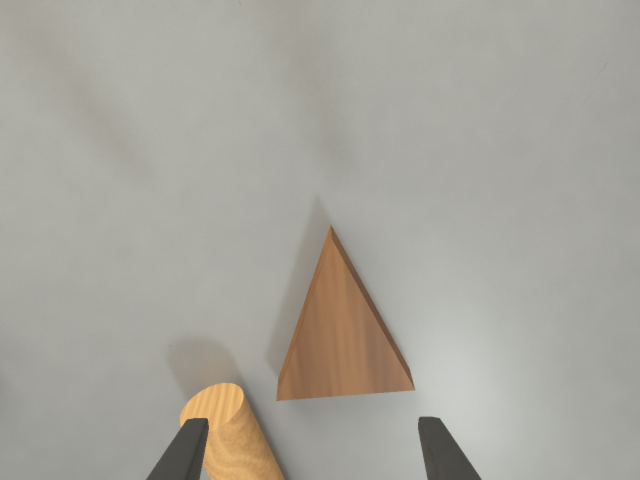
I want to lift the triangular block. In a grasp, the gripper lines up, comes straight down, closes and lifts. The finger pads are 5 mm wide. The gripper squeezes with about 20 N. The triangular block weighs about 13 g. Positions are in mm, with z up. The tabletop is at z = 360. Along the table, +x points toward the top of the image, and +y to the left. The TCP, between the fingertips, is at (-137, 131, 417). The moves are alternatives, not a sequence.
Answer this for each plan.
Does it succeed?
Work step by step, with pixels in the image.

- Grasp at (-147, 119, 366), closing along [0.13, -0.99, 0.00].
Open fingertips: (269, 348) and (422, 331)
Their height above the table: 6 mm
Way in: clear.
The fingers overlap it by 6 mm from their tips.
Width at the pads: 38 mm
Once gripped, the pads press on it about 20° from head-on.
Weight: about 13 g
Center of mass: (340, 338), 1 mm horizontally from the middle of where it's gripped
The pads can hold that.
Answer: Yes.

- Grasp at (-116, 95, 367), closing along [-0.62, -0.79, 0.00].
Open fingertips: (351, 222) and (474, 311)
Their height above the table: 7 mm
Way in: clear.
Between the pads: nothing. They close 6 mm to the side of it.
Answer: No.

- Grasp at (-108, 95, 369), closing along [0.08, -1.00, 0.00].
Open fingertips: (335, 257) and (507, 243)
Their height above the table: 9 mm
Way in: a finger hits the triangular block at (334, 254).
Answer: No.

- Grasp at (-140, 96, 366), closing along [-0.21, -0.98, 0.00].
Open fingertips: (331, 309) and (481, 336)
Their height above the table: 6 mm
Way in: a finger hits the triangular block at (332, 314).
Answer: No.
